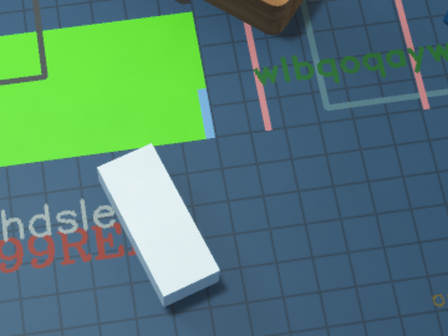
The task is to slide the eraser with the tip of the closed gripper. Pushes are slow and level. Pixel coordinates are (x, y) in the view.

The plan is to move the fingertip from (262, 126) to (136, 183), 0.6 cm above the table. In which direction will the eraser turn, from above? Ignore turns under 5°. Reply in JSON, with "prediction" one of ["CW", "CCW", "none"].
{"prediction": "CCW"}
